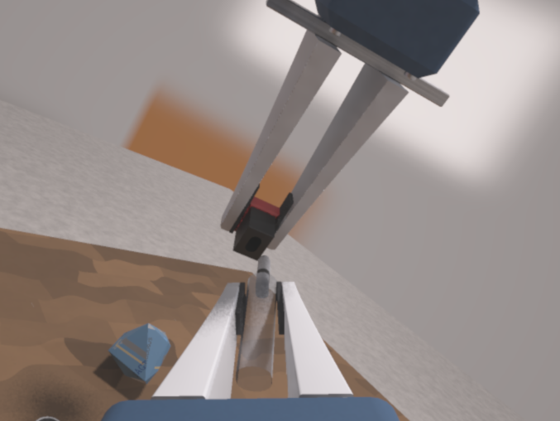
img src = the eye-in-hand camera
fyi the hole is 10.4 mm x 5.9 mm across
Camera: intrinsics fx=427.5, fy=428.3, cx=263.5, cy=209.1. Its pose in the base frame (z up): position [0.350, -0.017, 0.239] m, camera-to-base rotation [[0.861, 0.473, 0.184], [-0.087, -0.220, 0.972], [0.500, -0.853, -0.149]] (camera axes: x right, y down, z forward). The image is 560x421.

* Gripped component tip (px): [264, 261]
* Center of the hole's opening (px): [253, 244]
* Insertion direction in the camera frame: [0.05, -0.59, 0.80]
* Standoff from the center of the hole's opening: 10 mm
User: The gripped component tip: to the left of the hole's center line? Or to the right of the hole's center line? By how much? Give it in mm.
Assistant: 6 mm right
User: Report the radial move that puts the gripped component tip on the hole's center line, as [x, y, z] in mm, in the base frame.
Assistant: [-5.8, 0.2, -1.8]
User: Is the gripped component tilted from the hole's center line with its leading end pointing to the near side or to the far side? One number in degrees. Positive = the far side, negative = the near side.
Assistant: 0
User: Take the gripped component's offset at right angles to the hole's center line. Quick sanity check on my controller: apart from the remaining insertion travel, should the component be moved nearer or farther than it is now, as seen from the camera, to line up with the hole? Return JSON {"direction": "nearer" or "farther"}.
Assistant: {"direction": "nearer"}
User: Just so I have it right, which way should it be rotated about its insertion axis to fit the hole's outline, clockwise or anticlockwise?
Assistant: Clockwise
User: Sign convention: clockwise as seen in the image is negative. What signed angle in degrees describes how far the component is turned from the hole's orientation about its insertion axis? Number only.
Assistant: 29
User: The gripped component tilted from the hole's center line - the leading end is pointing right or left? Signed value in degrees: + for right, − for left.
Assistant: 1
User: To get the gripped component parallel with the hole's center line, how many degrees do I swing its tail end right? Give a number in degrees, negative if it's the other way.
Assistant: 1
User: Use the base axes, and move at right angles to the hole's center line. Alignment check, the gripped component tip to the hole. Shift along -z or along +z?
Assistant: -z
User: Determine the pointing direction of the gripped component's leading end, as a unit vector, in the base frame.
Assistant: [-0.07, 0.91, 0.41]
